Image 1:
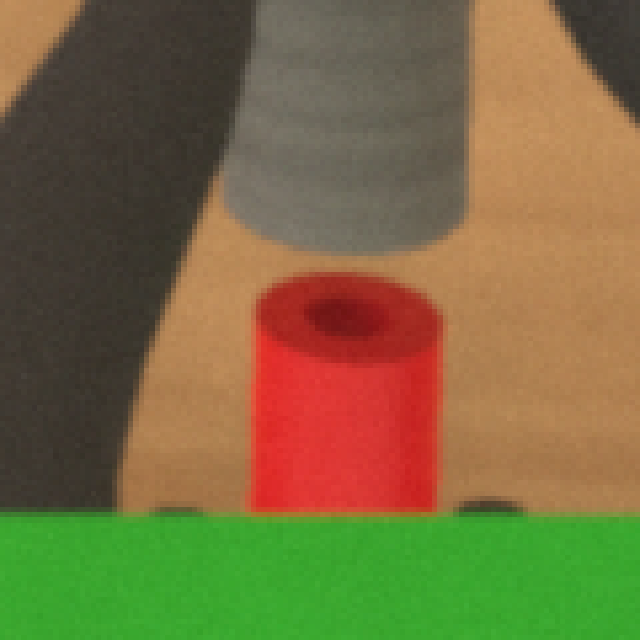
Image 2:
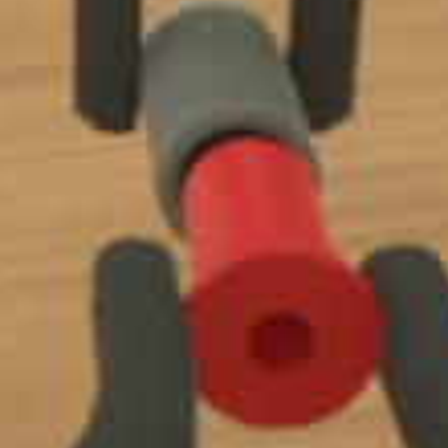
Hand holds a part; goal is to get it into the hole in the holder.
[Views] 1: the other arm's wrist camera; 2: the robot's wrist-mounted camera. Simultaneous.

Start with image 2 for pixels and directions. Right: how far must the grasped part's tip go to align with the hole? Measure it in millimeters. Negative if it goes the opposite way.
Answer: -0.5

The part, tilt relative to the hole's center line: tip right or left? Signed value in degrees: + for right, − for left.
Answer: +0.8

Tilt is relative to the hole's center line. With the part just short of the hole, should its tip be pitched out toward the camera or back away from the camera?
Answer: Back away from the camera

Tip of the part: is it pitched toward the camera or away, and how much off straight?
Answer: Toward, 1.5°

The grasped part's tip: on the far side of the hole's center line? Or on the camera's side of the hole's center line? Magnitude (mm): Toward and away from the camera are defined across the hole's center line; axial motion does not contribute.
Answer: Camera's side, 1.3 mm

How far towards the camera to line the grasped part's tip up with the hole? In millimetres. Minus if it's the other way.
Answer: -1.3
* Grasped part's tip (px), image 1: (348, 316)
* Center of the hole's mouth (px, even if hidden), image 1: (343, 205)
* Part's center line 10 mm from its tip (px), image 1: (343, 491)
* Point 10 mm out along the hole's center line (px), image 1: (340, 383)
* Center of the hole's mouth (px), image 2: (239, 186)
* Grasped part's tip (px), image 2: (249, 199)
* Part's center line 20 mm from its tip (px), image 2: (278, 330)
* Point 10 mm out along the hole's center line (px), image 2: (252, 241)
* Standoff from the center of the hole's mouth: 5.6 mm
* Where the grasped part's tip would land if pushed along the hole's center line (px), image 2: (241, 170)
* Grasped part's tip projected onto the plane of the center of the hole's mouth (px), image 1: (350, 216)
